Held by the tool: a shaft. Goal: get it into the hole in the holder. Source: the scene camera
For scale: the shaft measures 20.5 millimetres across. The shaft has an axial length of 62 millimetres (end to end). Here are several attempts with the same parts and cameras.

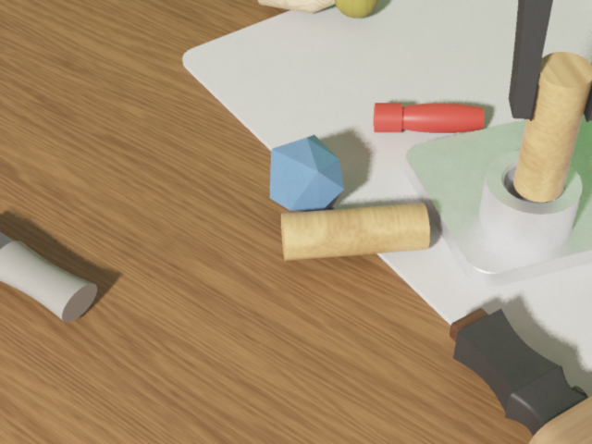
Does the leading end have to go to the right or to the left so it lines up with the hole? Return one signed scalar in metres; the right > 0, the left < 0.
-0.002
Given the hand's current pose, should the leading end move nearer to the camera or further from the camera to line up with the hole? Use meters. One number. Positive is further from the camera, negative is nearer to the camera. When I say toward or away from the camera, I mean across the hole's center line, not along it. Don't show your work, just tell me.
0.007
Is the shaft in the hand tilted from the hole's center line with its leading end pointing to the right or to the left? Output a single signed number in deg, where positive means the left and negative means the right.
0.8
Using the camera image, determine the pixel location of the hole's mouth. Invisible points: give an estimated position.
x=533, y=181
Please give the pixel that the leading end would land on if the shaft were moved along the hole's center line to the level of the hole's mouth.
x=536, y=192

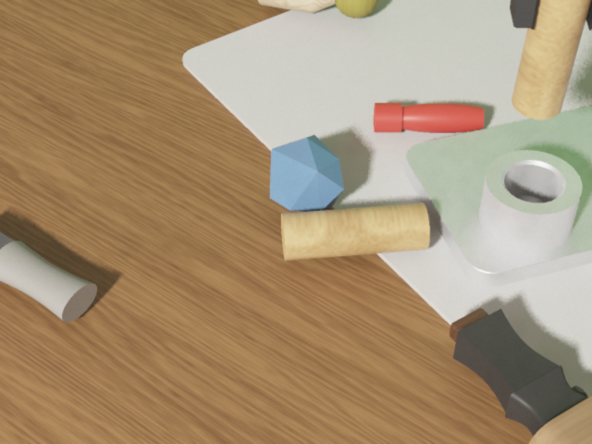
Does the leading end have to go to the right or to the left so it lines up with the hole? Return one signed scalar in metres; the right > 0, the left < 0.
0.005
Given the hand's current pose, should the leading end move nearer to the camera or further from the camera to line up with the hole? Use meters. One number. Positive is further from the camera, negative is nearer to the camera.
-0.010
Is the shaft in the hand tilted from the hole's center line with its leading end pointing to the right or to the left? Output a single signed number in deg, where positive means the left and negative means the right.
1.8
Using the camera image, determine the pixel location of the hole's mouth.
x=533, y=181
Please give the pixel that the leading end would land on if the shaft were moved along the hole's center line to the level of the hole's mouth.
x=524, y=164

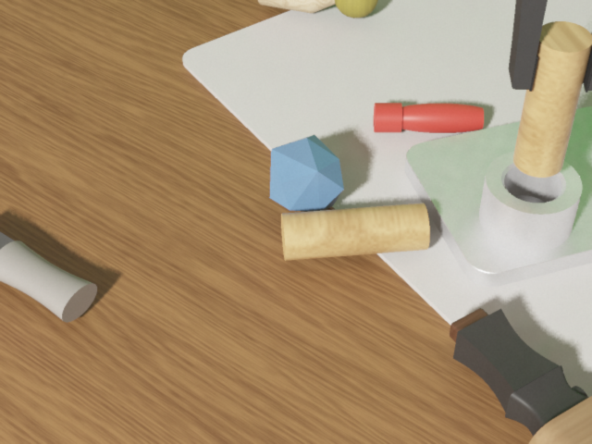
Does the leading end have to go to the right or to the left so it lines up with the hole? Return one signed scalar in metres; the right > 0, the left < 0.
0.000
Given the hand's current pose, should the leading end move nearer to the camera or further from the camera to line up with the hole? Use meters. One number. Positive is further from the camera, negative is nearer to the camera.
0.000
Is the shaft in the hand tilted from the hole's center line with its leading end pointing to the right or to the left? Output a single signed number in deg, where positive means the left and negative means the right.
0.0
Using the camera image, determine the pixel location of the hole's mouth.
x=533, y=181
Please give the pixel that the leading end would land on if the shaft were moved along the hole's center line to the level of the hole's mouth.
x=533, y=181
